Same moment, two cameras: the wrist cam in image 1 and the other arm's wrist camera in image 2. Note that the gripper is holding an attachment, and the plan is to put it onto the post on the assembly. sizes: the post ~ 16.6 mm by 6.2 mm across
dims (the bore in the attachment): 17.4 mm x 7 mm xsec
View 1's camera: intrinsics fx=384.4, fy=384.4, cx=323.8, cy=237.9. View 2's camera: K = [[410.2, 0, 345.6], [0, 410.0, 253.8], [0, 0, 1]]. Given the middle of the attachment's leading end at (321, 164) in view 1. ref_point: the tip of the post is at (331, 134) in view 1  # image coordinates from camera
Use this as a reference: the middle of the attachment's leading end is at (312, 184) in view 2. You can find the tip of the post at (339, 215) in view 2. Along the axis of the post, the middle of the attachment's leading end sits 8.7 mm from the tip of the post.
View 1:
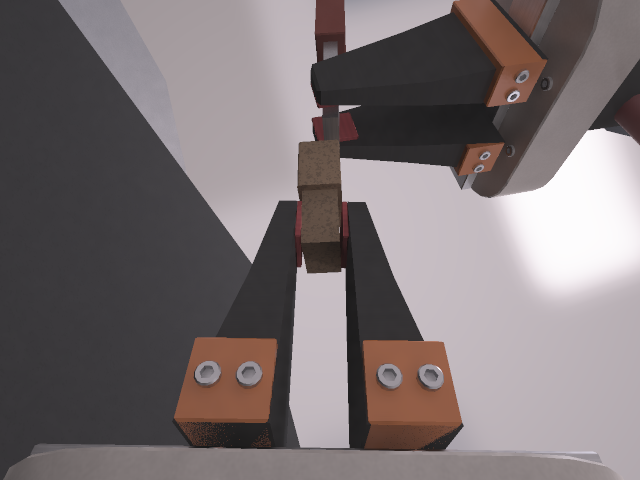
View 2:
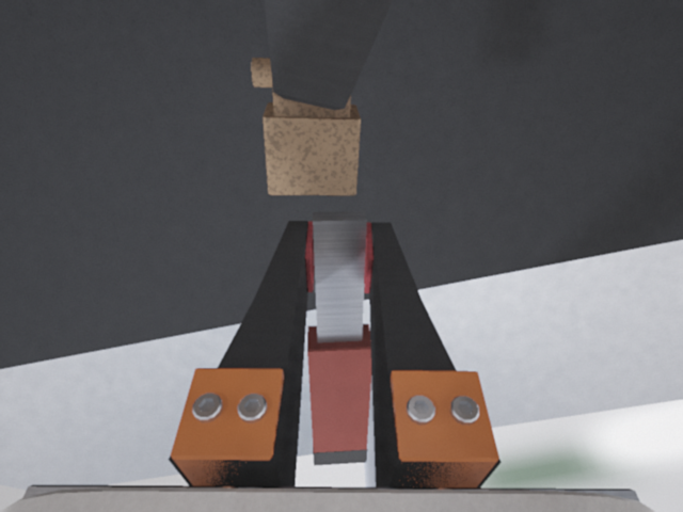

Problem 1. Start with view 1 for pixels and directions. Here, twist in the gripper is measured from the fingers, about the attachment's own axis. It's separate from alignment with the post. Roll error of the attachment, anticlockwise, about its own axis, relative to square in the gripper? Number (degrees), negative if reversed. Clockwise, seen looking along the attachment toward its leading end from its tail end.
5
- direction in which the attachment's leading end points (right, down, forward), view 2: [-0.04, 0.83, 0.56]
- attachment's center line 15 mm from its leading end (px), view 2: (312, 136)
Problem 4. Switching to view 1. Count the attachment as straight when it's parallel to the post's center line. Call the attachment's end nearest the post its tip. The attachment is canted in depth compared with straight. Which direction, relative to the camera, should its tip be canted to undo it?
Toward the camera
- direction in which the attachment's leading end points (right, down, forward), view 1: [-0.02, -0.83, 0.56]
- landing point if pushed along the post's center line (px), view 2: (313, 209)
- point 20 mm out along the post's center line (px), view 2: (339, 153)
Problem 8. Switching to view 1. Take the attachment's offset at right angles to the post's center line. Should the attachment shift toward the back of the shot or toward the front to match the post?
Toward the front
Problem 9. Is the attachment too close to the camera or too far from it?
Too far
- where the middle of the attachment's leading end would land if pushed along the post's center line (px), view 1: (321, 149)
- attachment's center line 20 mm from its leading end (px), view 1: (321, 202)
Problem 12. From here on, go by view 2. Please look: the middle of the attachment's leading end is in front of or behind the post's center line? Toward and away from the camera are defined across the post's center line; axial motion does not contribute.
behind
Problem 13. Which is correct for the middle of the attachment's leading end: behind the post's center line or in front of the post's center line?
behind
